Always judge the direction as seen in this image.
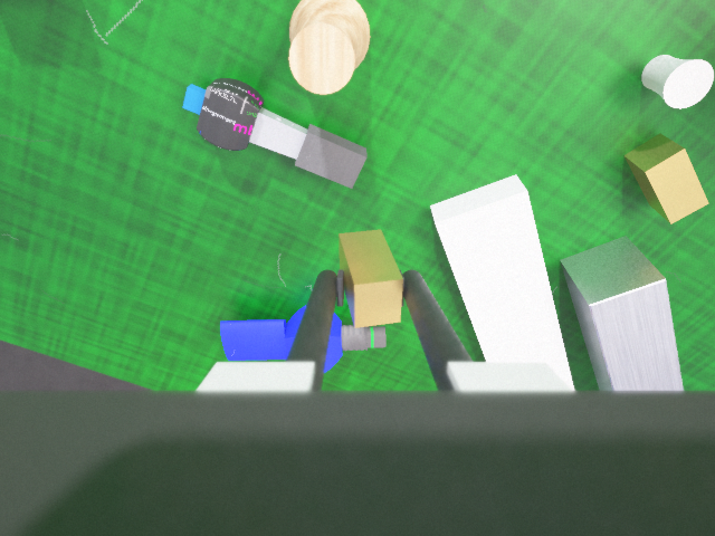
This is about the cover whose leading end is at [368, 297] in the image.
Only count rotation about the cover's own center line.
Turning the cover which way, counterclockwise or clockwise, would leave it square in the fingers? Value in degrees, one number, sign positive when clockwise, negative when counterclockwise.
11

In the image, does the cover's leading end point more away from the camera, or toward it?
away

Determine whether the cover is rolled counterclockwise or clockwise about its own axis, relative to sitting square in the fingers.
counterclockwise
